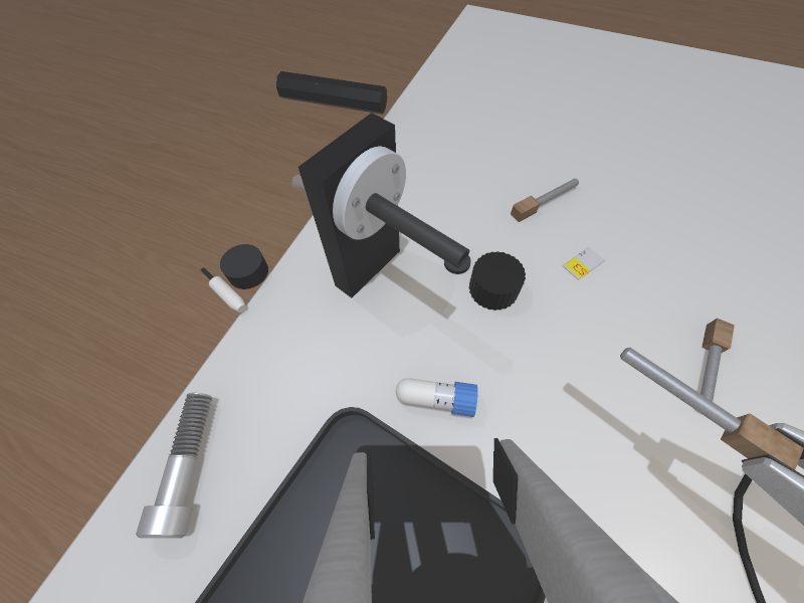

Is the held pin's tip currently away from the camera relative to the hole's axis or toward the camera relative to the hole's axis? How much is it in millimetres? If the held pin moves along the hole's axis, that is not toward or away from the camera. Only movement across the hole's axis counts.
Away, 1.7 mm
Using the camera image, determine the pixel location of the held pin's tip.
(623, 351)
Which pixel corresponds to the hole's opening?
(463, 259)
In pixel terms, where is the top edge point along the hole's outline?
(467, 251)
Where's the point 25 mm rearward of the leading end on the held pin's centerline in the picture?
(676, 387)
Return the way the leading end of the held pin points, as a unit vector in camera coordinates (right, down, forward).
[-0.74, -0.58, 0.35]
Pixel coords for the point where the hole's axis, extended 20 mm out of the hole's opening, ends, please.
(494, 278)
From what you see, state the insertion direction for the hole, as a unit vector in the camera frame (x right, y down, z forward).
[-0.77, -0.55, 0.33]
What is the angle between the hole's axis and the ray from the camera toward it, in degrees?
75°
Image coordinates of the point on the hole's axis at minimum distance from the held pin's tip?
(620, 356)
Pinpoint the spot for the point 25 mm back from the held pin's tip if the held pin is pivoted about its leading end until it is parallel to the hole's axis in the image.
(677, 385)
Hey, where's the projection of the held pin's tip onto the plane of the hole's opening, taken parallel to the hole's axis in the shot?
(466, 255)
